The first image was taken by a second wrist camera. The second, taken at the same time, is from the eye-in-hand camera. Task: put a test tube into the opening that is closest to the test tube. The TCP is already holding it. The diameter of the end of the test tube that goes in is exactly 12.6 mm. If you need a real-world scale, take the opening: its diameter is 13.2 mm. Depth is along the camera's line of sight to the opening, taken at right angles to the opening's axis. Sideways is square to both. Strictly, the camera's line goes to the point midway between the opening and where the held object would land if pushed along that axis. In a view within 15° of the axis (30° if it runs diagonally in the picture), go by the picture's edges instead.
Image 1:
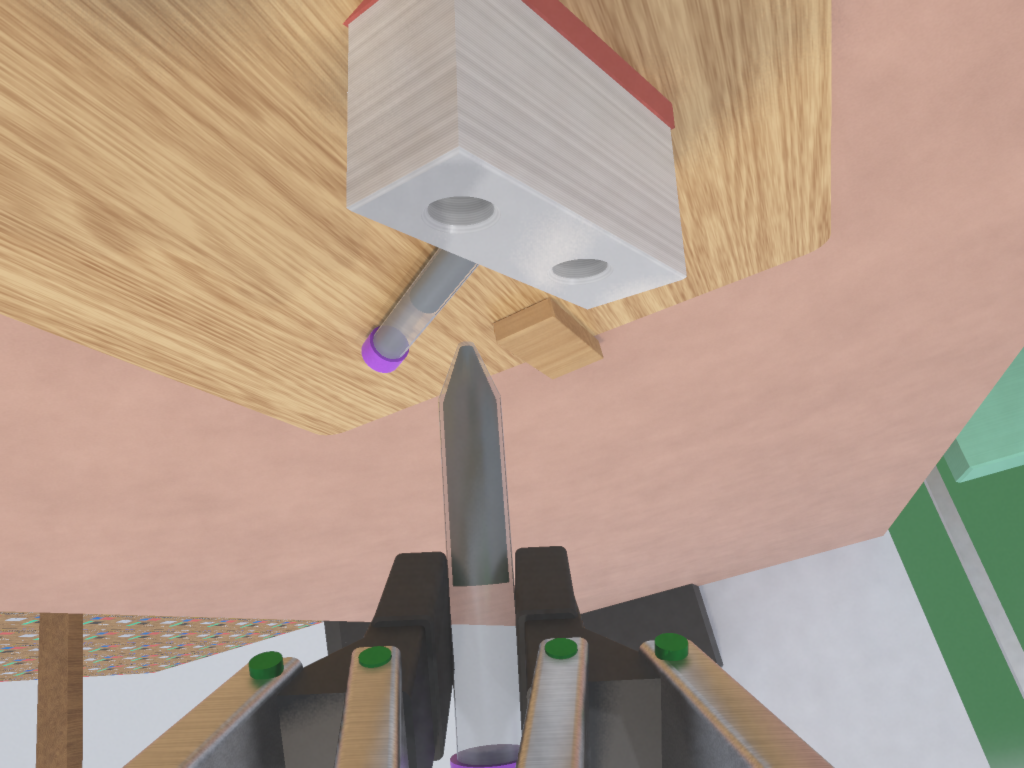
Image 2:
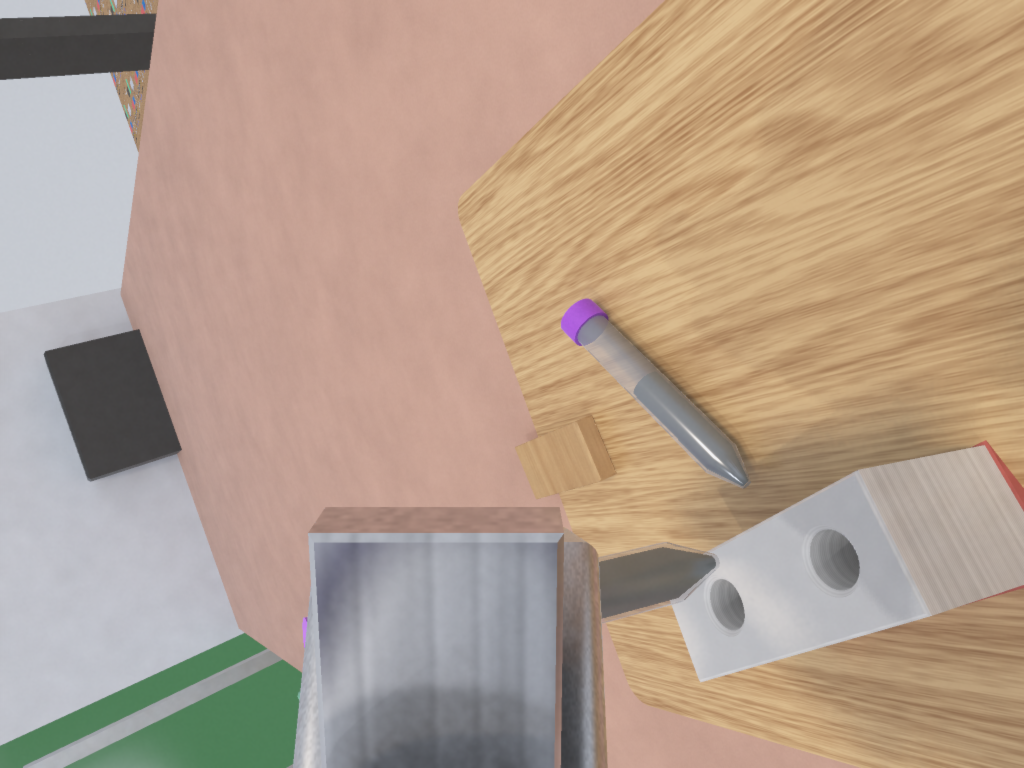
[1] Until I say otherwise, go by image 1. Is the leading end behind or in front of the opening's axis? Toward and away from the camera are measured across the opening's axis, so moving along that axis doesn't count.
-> Behind

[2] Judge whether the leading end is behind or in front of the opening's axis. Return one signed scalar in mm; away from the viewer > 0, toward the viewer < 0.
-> 10.0

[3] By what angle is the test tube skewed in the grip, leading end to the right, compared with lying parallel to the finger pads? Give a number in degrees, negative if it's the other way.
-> -1.6

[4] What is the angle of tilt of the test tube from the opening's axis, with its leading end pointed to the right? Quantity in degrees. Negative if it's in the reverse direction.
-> -1.8

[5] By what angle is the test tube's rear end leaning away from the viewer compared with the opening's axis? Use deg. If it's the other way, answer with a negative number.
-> 1.8

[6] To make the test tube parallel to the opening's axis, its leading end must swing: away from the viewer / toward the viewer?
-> Away
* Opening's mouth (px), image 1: (461, 216)
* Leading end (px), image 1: (466, 343)
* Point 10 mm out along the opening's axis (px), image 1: (462, 262)
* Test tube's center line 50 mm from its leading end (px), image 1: (482, 599)
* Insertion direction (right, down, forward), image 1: [-0.04, -0.97, 0.25]
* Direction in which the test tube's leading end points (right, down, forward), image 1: [-0.07, -0.97, 0.22]
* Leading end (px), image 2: (715, 561)
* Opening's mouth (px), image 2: (829, 560)
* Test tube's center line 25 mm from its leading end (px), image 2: (615, 586)
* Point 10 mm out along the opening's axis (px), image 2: (795, 569)
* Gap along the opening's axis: 23.2 mm
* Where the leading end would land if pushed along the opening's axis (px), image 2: (794, 541)
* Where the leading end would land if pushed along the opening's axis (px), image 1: (462, 238)
